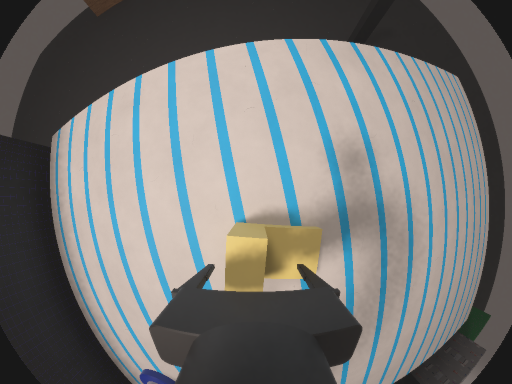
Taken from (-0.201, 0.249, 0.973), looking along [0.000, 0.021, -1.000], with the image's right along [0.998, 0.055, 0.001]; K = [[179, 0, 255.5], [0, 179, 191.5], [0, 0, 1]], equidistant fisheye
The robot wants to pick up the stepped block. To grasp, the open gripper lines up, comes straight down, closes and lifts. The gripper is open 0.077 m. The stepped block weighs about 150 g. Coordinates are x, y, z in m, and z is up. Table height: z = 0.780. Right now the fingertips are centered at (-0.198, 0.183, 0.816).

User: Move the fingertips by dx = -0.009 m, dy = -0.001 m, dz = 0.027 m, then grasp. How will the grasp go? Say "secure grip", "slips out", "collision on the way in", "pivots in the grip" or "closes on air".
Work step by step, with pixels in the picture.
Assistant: Open fingertips: (197, 277) and (293, 279)
Their height above the table: 0.063 m
Way in: clear.
The fingers overlap it by 0.004 m from their tips.
Width at the pads: 0.029 m
Once gripped, the pads press on it head-on.
Weight: about 150 g
Center of mass: (262, 256), 0.016 m horizontally from the middle of where it's gripped
The pads can hold that.
Answer: secure grip
